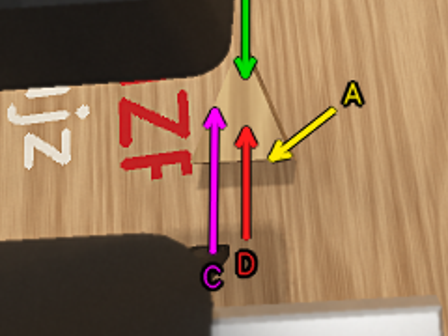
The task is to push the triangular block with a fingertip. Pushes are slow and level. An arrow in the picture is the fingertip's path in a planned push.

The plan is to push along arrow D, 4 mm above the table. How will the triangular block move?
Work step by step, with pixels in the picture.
The push goes from [246, 237] to [246, 130].
In the picture, it goes mostly up.
The center of mass is at [245, 121].
The push's line passes through the center of mass.
Pushing up, through the center of mass, slides it with almost no turn.
Answer: It slides along with almost no turn.
